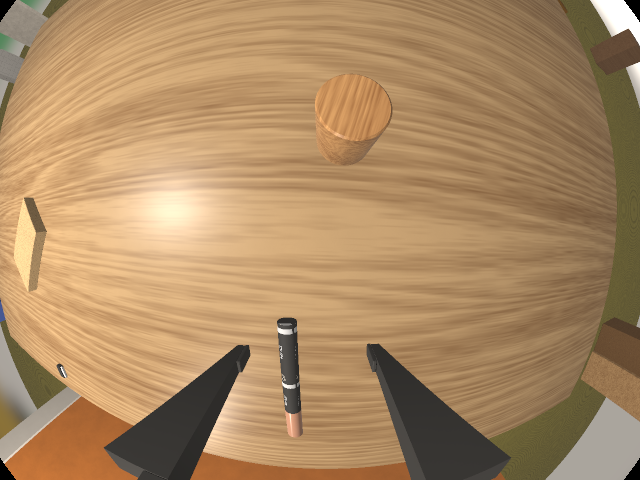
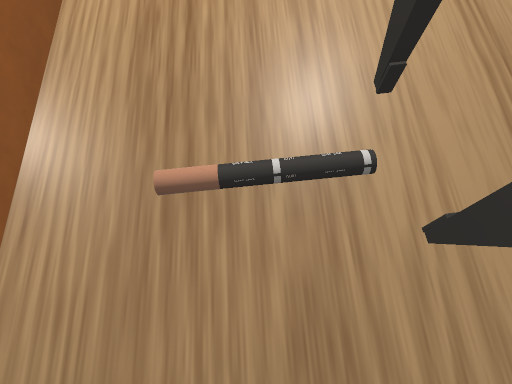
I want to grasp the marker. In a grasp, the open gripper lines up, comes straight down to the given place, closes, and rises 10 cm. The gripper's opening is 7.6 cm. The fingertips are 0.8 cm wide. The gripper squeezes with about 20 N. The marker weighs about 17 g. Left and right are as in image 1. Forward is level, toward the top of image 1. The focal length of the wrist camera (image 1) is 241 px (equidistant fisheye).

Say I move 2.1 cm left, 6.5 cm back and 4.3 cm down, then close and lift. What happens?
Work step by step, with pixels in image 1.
Open fingertips: (247, 381) and (329, 383)
Their height above the table: 0.8 cm
Way in: clear.
The fingers overlap it by 0.8 cm from their tips.
Width at the pads: 1.5 cm
Once gripped, the pads press on it head-on.
Weight: about 17 g
Center of mass: (291, 387), 0.4 cm horizontally from the middle of where it's gripped
The pads can hold that.
Answer: It's held firmly, and lifts cleanly.

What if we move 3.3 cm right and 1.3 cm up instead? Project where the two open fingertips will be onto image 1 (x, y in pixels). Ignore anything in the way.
(298, 364) and (421, 354)

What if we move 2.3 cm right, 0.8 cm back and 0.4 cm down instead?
(285, 358) and (396, 352)

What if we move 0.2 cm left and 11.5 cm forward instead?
(237, 167) and (368, 162)

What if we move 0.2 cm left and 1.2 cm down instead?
(250, 341) and (360, 340)

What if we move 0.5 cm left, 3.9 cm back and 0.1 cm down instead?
(250, 390) and (354, 391)

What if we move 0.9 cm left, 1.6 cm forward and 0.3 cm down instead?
(235, 325) and (353, 325)

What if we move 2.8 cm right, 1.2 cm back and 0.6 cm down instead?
(293, 362) and (402, 356)
